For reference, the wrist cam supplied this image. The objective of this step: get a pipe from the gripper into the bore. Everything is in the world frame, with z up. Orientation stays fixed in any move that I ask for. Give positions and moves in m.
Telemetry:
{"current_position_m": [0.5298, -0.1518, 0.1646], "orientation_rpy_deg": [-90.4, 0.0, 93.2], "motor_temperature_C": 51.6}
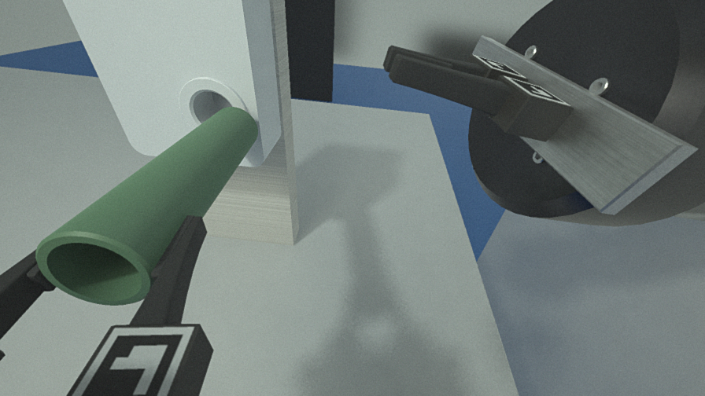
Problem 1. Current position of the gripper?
[0.5298, -0.1518, 0.1646]

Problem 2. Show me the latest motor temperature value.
51.6 C
